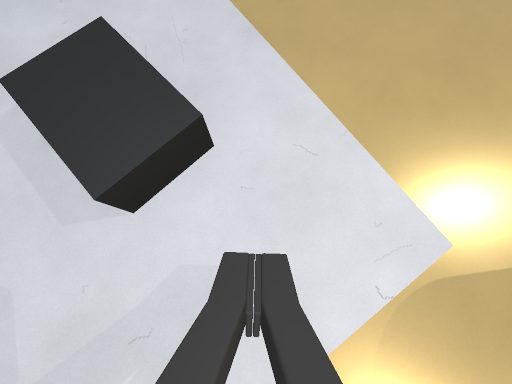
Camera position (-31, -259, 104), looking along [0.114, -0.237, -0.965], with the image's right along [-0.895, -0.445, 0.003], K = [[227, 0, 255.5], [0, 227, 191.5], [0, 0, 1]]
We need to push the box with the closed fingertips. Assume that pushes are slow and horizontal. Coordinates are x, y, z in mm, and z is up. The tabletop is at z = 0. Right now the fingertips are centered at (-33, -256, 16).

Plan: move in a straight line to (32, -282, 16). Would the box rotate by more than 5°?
No.

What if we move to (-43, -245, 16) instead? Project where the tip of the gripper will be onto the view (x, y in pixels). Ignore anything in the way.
(265, 304)
